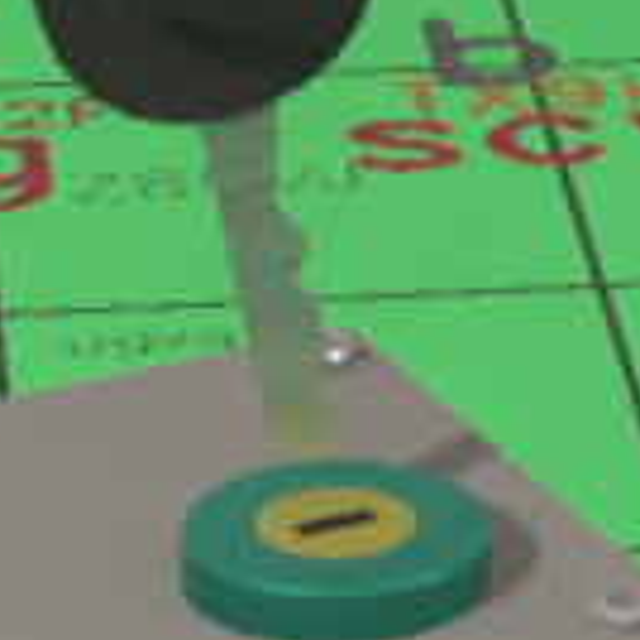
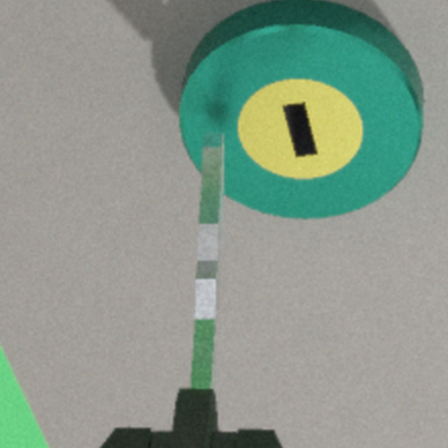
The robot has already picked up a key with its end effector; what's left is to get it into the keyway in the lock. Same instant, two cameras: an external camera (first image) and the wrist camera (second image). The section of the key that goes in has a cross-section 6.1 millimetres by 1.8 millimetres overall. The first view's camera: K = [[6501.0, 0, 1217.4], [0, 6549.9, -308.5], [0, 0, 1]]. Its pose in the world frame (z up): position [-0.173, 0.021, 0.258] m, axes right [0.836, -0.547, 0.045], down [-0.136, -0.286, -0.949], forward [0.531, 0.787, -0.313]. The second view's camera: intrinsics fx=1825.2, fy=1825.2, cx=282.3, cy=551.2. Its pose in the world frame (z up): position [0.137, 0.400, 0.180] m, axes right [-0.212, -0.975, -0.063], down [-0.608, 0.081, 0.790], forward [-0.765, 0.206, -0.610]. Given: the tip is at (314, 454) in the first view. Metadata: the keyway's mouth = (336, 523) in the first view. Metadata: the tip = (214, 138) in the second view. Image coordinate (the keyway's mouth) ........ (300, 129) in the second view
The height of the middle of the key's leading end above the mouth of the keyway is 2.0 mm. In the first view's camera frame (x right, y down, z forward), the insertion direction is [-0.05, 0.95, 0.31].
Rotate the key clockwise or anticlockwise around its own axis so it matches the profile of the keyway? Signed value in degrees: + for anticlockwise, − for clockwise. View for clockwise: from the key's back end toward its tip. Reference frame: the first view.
12
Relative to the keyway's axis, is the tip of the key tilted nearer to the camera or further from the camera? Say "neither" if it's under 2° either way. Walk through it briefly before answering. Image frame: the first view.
If it were straight, the key would be seen about 65° from end-on
It's seen about 61° from end-on
Its back end leans 65 - 61 = 4° nearer to the camera, so its tip points further from the camera
Final answer: further
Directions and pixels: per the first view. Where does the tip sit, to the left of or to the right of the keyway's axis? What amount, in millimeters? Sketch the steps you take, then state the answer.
Tip at (314, 454), keyway at (336, 523)
Gap along the axis ≈ 2.0 mm
Pushed straight in, it lands at (314, 478)
Its miss has a component of 22.1 px to the left
Scale that way ≈ 13.12 px/mm
Offset = 22.1 / 13.12 = 1.7 mm
Final answer: left, 1.7 mm
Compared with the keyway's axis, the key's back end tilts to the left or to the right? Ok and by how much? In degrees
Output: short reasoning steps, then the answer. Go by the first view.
Tip at (314, 454)
30 mm back along its center line: (237, 113)
If it were straight, that would be at (314, 91)
The difference has a component of 77.1 px to the left
At about 13.34 px/mm, that's 77.1 / 13.34 = 5.8 mm
Its back end leans asin(5.8 / 30) = 11° that way, so its tip points to the right
Final answer: left, 11°
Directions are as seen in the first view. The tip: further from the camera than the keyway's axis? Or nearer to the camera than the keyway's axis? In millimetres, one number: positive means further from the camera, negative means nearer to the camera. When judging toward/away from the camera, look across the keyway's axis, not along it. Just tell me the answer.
8.0
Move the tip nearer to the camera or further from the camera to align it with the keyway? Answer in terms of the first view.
nearer
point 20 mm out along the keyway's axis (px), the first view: (337, 280)
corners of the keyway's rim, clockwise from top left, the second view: (281, 104), (304, 101), (318, 154), (295, 157)
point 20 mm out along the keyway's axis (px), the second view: (287, 273)
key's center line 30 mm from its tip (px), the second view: (201, 407)
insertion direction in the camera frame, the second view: [0.06, -0.79, 0.61]
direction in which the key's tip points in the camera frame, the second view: [0.02, -0.90, 0.43]
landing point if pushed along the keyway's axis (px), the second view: (216, 124)
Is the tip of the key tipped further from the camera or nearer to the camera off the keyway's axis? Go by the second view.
nearer
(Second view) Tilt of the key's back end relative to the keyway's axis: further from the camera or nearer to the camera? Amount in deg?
further, 12°
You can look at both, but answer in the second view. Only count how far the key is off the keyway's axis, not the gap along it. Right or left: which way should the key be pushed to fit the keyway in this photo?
It should be pushed to the right.
